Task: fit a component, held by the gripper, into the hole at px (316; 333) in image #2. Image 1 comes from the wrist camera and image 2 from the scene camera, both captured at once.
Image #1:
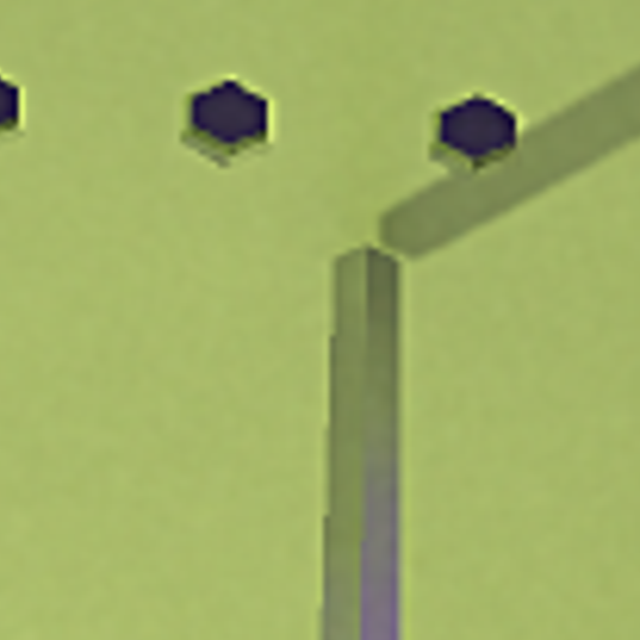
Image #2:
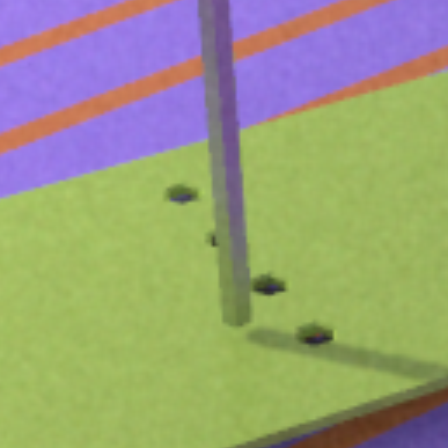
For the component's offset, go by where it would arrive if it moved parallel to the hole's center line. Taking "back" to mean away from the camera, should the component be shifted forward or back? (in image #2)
forward

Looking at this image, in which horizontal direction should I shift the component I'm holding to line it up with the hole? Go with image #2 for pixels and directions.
To the right.
